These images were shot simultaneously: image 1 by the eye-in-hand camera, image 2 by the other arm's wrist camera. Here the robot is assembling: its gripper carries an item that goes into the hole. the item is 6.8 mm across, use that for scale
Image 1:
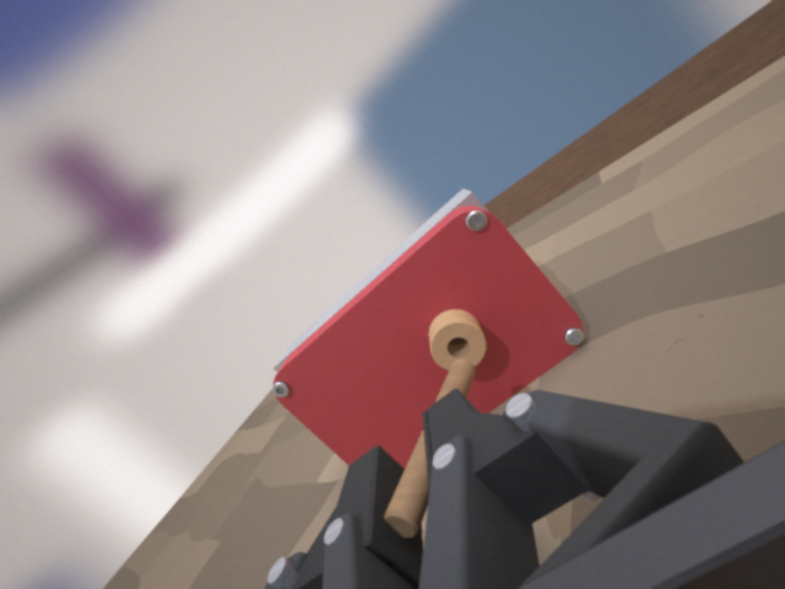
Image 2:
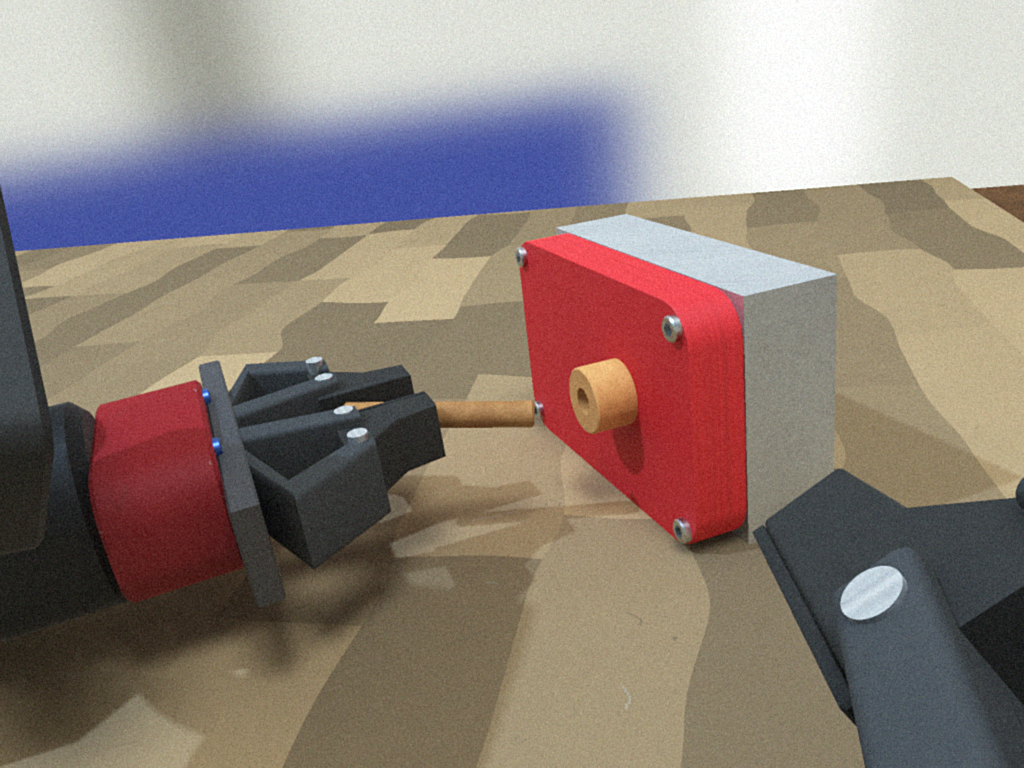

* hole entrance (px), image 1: (458, 347)
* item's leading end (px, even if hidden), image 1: (464, 367)
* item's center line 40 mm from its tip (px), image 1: (416, 487)
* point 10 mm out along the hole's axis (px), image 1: (462, 362)
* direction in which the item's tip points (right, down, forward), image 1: [0.39, -0.45, 0.80]
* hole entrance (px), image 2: (583, 401)
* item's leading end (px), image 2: (534, 413)
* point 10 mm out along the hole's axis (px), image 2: (547, 410)
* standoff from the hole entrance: 13.7 mm
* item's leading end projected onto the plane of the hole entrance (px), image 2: (583, 401)
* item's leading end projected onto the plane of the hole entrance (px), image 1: (458, 347)

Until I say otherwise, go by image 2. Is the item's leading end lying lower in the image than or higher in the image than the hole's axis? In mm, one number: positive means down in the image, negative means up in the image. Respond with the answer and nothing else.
0.0

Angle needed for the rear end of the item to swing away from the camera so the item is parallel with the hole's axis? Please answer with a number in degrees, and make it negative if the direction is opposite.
-19

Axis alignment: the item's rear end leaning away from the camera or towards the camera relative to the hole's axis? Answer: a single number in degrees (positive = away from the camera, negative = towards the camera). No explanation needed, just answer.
+19

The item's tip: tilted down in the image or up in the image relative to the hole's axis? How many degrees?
down, 14 degrees

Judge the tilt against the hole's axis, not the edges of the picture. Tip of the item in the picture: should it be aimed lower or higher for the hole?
higher

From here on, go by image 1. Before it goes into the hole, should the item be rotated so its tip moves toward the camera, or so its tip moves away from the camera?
It should be rotated so its tip moves away from the camera.

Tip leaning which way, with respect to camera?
Toward the camera.

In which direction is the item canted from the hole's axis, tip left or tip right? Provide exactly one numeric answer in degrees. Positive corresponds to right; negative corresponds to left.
+23

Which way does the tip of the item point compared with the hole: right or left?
Right
